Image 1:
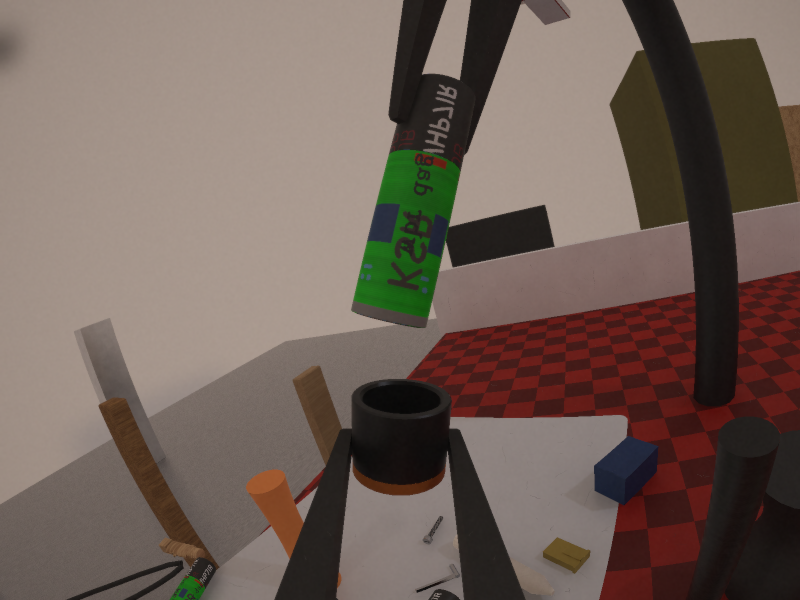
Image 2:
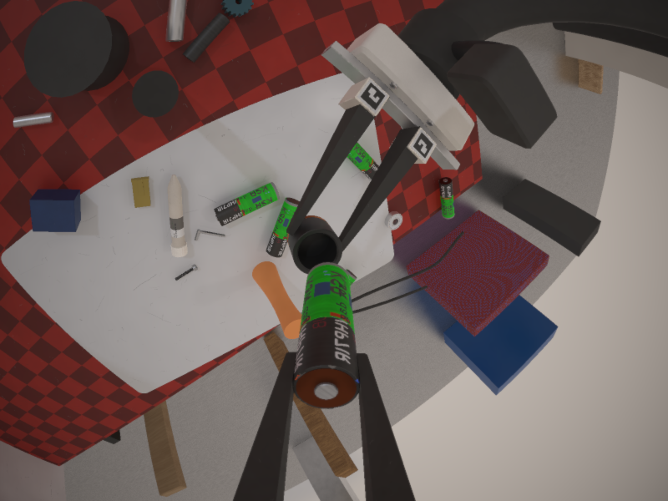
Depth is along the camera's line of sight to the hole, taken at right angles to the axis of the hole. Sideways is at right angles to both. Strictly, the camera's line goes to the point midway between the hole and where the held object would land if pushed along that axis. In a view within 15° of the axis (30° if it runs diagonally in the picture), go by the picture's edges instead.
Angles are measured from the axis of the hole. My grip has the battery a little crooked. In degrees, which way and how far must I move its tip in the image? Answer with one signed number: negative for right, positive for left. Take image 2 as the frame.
13°

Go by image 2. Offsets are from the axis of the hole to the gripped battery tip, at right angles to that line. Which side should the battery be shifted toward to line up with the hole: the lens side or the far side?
the lens side

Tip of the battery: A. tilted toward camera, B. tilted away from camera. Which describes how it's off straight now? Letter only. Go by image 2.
B

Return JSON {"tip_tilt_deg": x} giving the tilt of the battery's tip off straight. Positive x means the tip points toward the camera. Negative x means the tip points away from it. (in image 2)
{"tip_tilt_deg": -6}
